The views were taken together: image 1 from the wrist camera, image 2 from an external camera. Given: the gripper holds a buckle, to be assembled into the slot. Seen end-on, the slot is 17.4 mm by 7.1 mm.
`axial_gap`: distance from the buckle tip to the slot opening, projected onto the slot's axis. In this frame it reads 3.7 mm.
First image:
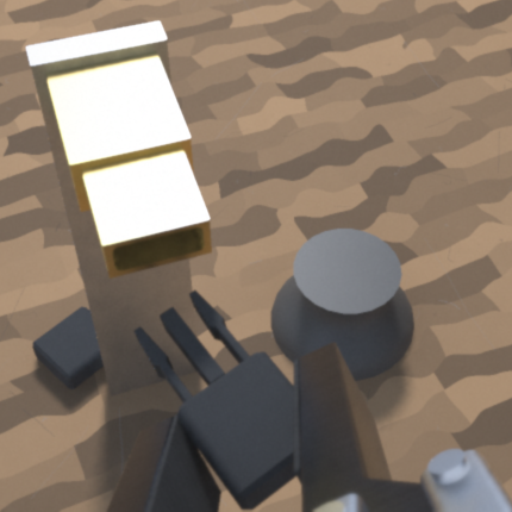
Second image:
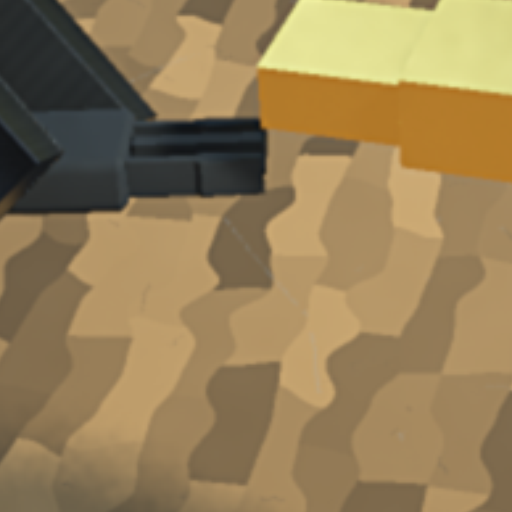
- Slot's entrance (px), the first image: (159, 249)
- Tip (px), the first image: (168, 317)
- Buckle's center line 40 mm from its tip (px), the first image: (285, 468)
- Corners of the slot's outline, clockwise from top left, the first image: (111, 248), (202, 225), (204, 249), (116, 272)
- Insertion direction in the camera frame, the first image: [-0.33, -0.70, 0.63]
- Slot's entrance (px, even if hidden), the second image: (282, 60)
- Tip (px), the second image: (265, 155)
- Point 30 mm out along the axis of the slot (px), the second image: (86, 35)
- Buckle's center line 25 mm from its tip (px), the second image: (94, 160)
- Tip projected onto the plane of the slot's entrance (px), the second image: (289, 158)
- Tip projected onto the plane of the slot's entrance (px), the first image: (163, 303)

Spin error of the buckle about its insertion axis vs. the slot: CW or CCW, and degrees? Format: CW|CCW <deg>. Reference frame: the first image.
CCW 9

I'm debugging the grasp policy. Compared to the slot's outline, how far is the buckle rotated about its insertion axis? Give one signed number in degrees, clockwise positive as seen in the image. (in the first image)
-9°

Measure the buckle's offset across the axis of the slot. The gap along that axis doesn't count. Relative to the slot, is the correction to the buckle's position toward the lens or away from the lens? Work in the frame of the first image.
Toward the lens

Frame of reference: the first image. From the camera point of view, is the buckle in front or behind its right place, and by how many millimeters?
Behind, 16.8 mm

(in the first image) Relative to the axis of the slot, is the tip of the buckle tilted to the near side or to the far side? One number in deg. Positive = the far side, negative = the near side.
-2

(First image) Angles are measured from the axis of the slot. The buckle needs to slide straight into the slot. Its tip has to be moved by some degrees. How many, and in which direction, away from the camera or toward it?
2 degrees, away from the camera.

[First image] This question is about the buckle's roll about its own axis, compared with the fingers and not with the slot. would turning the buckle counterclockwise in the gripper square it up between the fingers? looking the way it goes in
yes

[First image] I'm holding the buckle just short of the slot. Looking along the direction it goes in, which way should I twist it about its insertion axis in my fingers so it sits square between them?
Counterclockwise

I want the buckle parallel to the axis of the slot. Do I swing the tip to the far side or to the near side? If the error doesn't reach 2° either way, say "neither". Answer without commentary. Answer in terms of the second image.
Near side

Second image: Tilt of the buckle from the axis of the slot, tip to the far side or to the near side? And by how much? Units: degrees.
Far side, 14°
